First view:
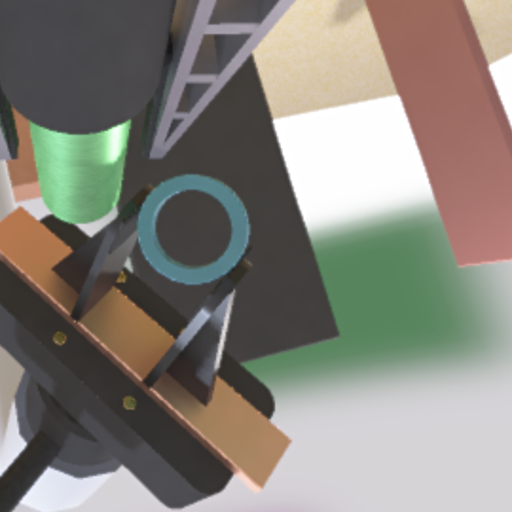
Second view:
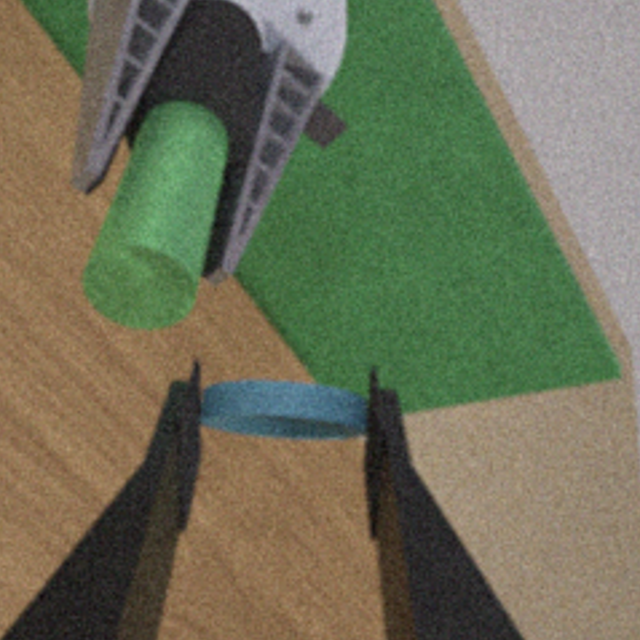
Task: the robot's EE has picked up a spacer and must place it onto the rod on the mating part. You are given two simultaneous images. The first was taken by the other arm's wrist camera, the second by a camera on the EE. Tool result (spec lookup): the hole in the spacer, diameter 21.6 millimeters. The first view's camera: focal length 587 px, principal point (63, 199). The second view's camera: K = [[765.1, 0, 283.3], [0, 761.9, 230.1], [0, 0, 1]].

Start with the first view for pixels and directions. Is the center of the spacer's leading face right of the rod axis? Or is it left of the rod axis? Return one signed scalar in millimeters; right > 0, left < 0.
30.6
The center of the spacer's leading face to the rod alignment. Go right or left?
Left
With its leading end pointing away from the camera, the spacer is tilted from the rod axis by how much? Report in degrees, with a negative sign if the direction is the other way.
-28
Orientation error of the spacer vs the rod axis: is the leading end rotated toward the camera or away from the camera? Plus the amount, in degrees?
Toward, 28 deg
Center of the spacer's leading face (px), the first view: (190, 229)
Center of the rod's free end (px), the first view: (80, 186)
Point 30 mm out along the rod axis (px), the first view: (80, 226)
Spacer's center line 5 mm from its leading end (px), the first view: (193, 227)
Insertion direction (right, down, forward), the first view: [-0.03, -0.38, -0.92]
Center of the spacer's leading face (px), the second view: (284, 396)
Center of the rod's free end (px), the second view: (139, 289)
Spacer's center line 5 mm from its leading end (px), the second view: (282, 425)
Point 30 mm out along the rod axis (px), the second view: (98, 422)
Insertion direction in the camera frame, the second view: [0.05, -0.61, 0.79]
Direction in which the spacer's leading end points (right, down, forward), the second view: [0.07, -0.92, 0.37]
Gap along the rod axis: 11.3 mm
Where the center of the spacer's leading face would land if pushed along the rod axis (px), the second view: (287, 351)
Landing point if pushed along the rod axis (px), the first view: (198, 214)
